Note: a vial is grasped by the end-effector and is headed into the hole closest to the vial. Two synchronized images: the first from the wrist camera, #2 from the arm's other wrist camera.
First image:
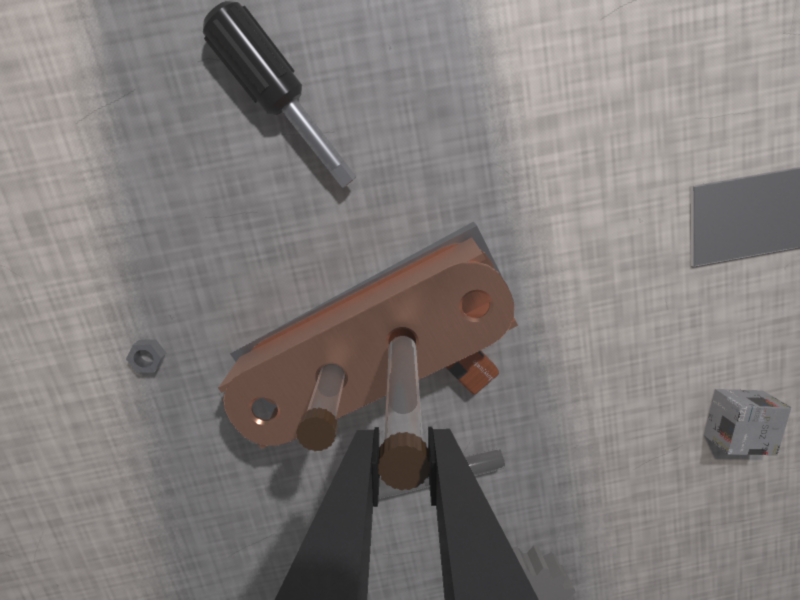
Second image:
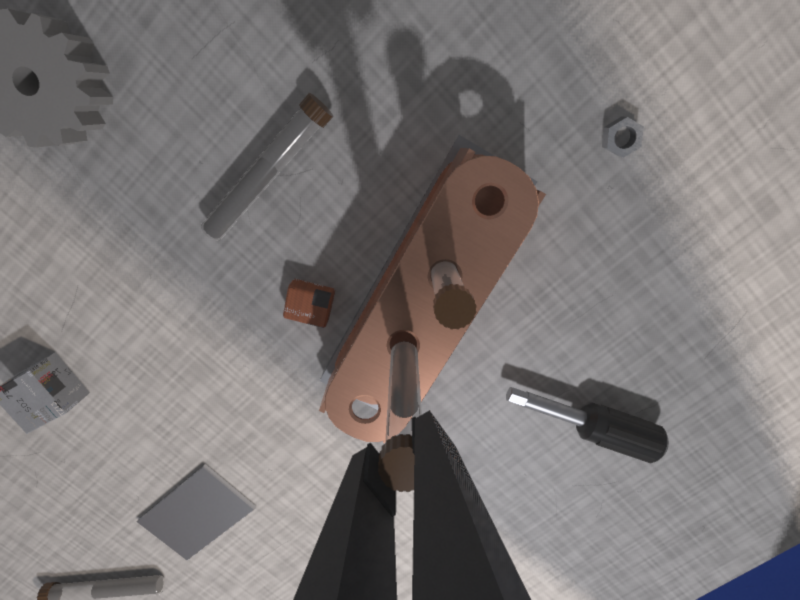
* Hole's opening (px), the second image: x=403, y=345
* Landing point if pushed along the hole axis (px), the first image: x=402, y=340
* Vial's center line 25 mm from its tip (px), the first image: x=402, y=372
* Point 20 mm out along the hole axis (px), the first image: x=402, y=360
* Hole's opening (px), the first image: x=402, y=342
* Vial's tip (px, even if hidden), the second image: x=404, y=353

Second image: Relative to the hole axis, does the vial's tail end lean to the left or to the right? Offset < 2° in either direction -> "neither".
neither
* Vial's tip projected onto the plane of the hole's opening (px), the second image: x=404, y=346
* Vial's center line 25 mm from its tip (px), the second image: x=404, y=376
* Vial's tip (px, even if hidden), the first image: x=402, y=347
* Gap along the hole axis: 8.2 mm
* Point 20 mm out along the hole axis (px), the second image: x=403, y=362

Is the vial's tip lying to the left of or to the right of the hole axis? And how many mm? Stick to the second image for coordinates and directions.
0.4 mm right
